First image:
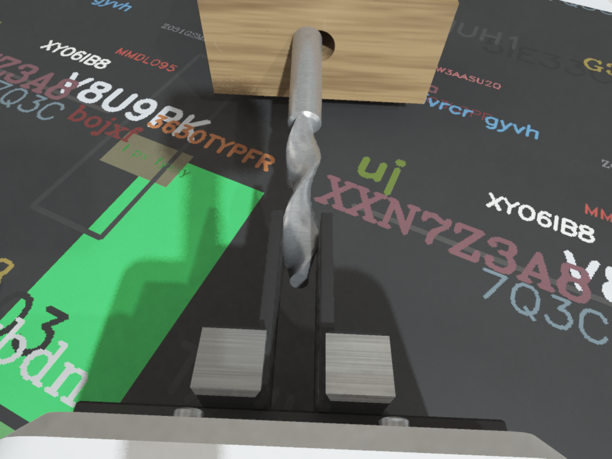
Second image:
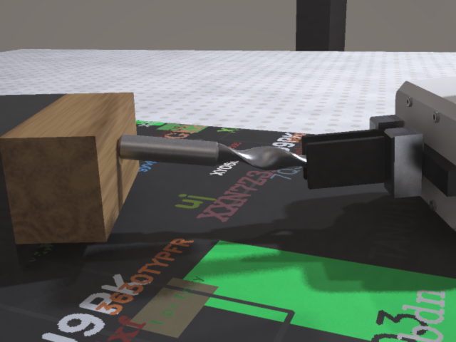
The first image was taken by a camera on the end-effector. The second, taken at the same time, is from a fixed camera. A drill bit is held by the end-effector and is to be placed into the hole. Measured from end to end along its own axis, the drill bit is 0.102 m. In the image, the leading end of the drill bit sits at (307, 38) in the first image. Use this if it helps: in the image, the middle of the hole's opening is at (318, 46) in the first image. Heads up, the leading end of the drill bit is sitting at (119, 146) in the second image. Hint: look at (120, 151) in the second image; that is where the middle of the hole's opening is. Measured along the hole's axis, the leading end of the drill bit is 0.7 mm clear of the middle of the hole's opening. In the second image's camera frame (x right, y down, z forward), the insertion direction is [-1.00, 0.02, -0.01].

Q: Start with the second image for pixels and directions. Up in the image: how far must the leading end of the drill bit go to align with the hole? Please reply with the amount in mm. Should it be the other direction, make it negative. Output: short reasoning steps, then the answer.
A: Leading end at (119, 146), hole at (120, 151)
Gap along the axis ≈ 0.7 mm
Pushed straight in, it lands at (118, 146)
Its miss has a component of 4.8 px up in the image
Scale that way ≈ 2.14 px/mm
Offset = 4.8 / 2.14 = 2.2 mm
So: -2.2
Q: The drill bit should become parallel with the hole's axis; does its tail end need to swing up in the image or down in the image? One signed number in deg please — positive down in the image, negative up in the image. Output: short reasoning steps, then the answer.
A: Leading end at (119, 146)
50 mm back along its center line: (227, 155)
If it were straight, that would be at (227, 143)
The difference has a component of 11.3 px down in the image
At about 2.15 px/mm, that's 11.3 / 2.15 = 5.3 mm
Its tail end leans asin(5.3 / 50) = 6° that way, so its leading end points up in the image
So: -6
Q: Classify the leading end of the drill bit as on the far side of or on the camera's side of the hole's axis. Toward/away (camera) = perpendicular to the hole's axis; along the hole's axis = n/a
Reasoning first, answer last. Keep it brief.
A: The second image: leading end at (119, 146), hole at (120, 151)
The first image: leading end at (307, 38), hole at (318, 46)
Let g be the gap along the axis, d the offset away from the second image's camera, and s the offset downward in the second image
s ≈ -2.2 mm
In the second image it looks -0.4 mm out along the axis: 0.98 g + 0.19 d = -0.4
In the first image it looks -4.4 mm across the axis (right is positive): 0.95 d - 0.31 s = -4.4
Solving: g = 0.6 mm, d = -5.3 mm
So: Camera's side
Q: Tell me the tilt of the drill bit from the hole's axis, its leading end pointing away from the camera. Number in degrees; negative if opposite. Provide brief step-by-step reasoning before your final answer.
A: If it were straight, the drill bit would be seen about 79° from end-on
It's seen about 81° from end-on
Its tail end leans 81 - 79 = 2° away from the camera, so its leading end points towards the camera
So: -2
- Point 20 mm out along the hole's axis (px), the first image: (317, 76)
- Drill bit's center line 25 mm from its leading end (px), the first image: (306, 83)
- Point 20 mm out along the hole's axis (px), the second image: (162, 150)
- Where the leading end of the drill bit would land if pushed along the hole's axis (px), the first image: (307, 37)
